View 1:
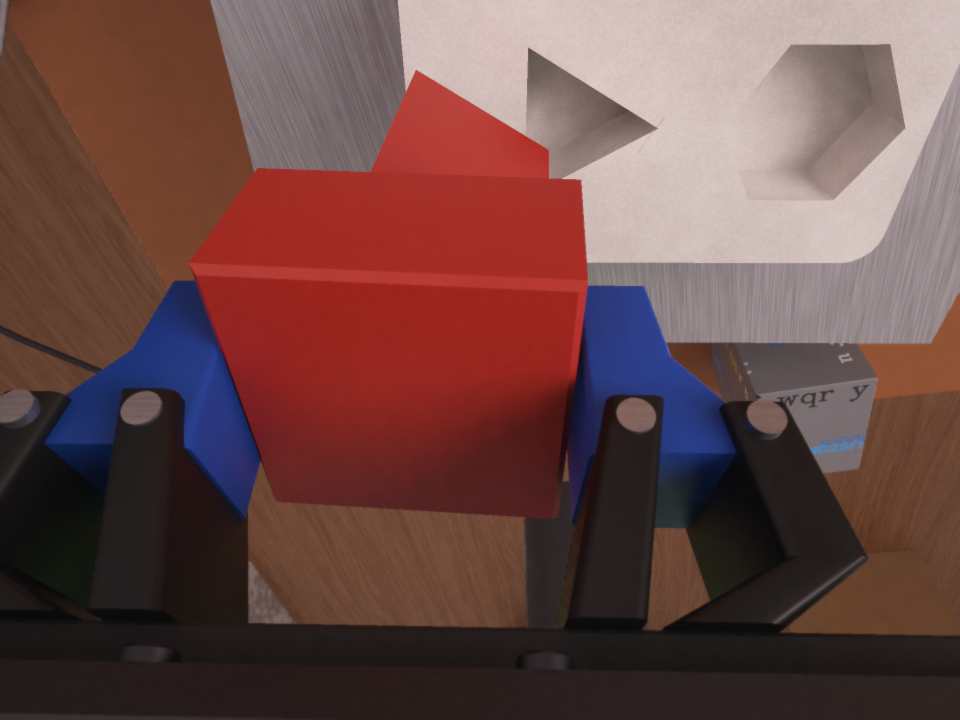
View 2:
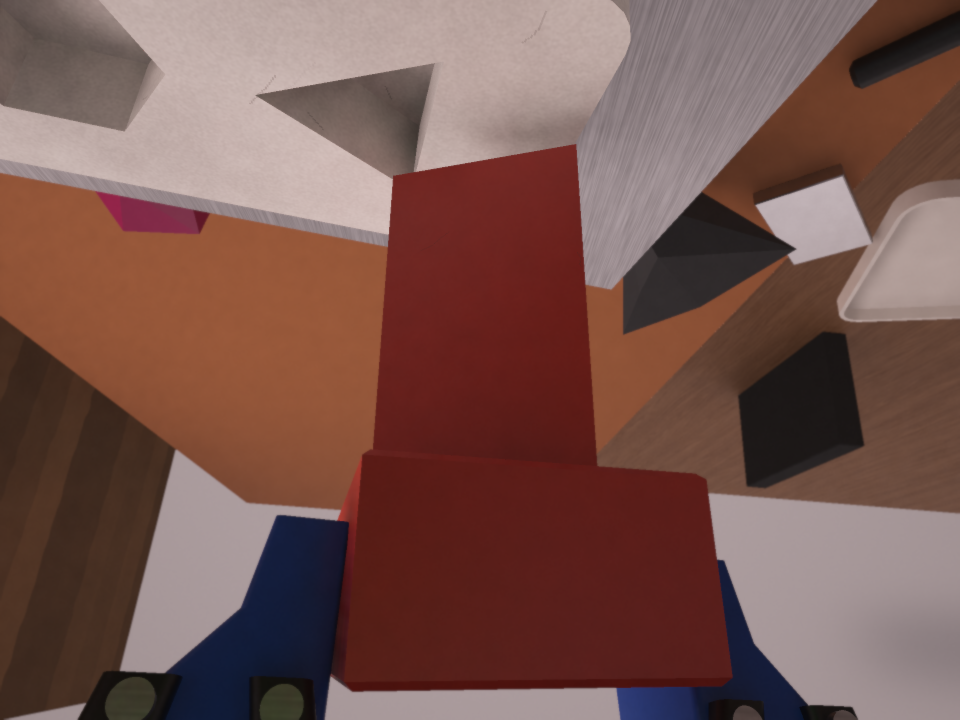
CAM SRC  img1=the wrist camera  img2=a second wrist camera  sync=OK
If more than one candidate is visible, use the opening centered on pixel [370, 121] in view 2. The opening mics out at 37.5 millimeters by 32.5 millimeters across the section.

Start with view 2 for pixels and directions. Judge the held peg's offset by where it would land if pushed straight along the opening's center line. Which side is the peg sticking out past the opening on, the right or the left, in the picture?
right
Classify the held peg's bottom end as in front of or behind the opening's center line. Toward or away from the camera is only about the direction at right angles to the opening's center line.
Behind
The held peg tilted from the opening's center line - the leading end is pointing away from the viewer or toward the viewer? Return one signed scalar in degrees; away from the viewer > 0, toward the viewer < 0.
1
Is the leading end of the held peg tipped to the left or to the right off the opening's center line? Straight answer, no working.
Left
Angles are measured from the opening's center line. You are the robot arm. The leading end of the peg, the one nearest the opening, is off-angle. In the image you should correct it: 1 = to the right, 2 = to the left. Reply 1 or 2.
1
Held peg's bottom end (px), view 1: (463, 147)
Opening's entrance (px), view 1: (569, 128)
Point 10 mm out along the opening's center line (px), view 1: (573, 145)
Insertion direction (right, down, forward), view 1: [0.02, -0.66, 0.76]
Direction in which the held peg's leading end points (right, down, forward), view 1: [0.07, -0.67, 0.74]
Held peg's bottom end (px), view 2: (494, 193)
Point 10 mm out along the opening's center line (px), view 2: (363, 163)
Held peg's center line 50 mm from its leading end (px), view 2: (495, 439)
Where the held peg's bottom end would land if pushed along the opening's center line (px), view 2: (497, 150)
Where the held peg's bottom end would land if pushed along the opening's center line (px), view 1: (465, 129)
